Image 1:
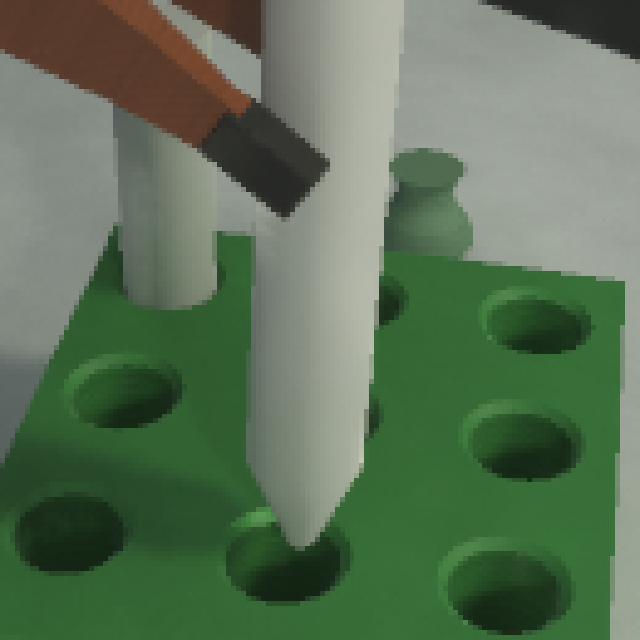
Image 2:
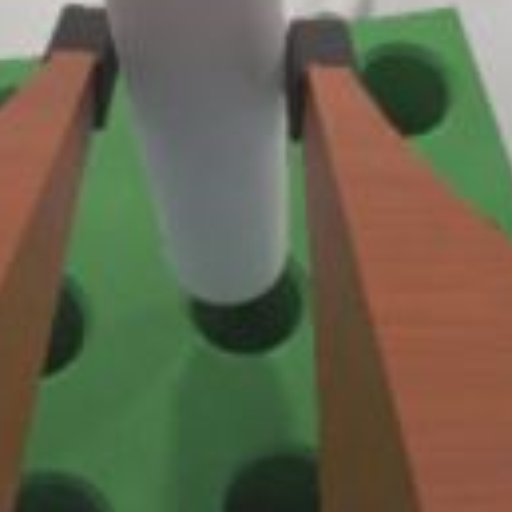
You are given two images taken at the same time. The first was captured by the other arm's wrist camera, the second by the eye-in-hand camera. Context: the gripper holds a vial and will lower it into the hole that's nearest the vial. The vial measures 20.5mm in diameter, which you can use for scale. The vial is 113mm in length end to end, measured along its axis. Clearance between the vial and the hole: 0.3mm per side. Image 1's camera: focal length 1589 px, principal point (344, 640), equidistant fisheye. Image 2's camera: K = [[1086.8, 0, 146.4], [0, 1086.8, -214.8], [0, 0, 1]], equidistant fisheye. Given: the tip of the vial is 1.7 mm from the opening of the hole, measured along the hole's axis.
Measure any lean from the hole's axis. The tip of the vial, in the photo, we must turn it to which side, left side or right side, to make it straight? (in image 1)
right
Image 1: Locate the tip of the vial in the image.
(299, 539)
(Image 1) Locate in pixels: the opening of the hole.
(282, 554)
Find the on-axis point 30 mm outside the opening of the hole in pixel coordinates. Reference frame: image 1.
(283, 428)
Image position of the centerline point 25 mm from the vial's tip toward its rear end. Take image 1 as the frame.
(306, 426)
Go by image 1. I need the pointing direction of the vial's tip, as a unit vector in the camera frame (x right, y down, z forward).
[-0.07, 0.74, 0.67]
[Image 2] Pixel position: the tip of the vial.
(231, 286)
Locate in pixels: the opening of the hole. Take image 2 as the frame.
(247, 300)
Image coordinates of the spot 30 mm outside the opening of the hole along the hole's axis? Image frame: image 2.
(260, 238)
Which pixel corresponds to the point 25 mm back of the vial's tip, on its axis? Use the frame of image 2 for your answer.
(224, 234)
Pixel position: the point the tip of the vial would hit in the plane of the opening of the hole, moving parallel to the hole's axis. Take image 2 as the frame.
(230, 289)
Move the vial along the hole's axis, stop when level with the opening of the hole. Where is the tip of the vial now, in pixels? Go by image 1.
(299, 545)
